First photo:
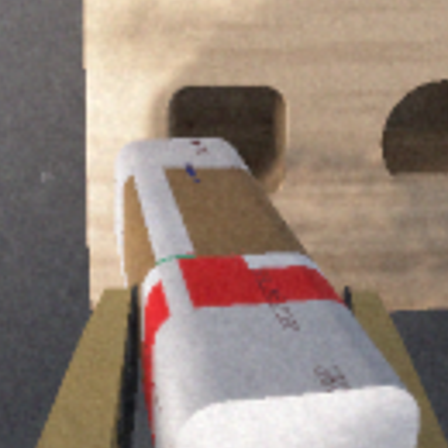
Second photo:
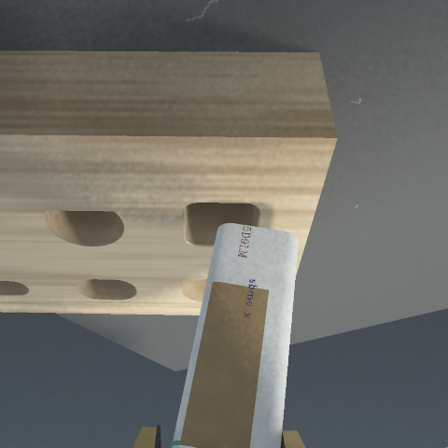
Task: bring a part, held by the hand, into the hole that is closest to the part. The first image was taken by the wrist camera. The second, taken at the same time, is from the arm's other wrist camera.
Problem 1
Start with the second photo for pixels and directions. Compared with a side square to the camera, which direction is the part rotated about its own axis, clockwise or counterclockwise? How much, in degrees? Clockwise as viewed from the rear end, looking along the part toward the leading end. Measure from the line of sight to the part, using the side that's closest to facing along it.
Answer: 0.7 deg clockwise
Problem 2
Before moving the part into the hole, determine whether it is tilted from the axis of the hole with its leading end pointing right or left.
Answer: right
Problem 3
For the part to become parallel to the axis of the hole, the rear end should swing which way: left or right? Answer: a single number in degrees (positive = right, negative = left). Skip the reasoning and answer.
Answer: 9.7
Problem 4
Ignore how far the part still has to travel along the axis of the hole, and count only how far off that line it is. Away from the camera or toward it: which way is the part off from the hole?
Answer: toward
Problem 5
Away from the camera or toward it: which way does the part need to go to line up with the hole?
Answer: away
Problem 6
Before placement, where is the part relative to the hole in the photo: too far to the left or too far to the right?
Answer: It's too far to the right.
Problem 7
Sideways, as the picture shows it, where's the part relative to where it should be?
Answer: Too far right
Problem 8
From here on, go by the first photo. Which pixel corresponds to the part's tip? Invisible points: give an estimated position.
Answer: (176, 196)
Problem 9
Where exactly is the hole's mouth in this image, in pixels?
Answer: (227, 142)
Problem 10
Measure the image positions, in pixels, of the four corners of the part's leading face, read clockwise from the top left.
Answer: (115, 139), (237, 137), (234, 249), (115, 253)
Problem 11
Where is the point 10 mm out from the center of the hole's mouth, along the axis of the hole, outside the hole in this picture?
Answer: (228, 156)
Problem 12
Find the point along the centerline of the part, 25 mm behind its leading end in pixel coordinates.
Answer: (195, 246)
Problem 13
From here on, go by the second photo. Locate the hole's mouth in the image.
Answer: (220, 226)
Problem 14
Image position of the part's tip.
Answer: (255, 250)
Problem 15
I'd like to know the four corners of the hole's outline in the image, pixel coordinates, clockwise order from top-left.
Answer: (183, 203), (260, 204), (254, 247), (185, 246)
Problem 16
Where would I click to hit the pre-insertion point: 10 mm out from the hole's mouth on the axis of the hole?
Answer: (221, 253)
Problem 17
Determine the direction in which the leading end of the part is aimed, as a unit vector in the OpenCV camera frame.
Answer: [0.19, -0.79, 0.58]
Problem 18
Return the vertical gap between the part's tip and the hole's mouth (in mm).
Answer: 13
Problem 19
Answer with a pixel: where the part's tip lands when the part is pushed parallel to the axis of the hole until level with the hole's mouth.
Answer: (253, 213)
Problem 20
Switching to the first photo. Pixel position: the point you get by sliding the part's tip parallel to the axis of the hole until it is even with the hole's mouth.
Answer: (179, 174)
